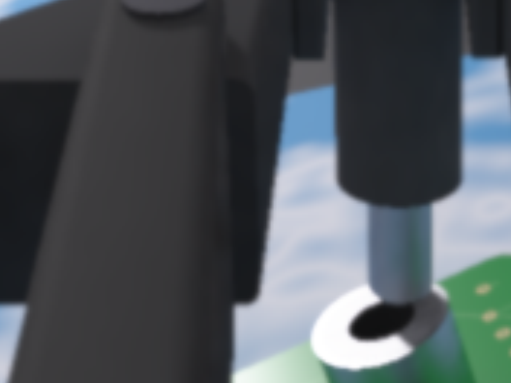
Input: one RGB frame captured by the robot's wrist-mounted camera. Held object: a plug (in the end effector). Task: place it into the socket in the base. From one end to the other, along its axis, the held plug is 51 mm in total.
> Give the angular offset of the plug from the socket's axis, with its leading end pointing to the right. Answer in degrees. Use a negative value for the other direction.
-16
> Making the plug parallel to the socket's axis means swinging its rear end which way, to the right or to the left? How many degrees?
16° left
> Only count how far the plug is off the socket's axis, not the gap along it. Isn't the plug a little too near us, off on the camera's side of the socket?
No
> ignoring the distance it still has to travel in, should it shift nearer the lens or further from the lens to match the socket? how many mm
nearer the lens, 1.8 mm
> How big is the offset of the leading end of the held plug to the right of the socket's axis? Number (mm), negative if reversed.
2.3
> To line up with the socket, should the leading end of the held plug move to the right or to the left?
Left
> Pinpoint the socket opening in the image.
[381, 320]
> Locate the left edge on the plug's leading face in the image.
[378, 295]
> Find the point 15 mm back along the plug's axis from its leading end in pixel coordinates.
[398, 132]
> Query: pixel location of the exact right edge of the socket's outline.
[414, 308]
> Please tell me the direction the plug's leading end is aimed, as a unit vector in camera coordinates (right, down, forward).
[0.02, 0.96, 0.27]
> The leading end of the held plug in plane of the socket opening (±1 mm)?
Yes
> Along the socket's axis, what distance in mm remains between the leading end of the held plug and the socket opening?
0.7 mm
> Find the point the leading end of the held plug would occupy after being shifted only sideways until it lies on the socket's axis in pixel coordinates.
[378, 314]
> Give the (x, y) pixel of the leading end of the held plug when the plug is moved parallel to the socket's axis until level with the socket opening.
[402, 300]
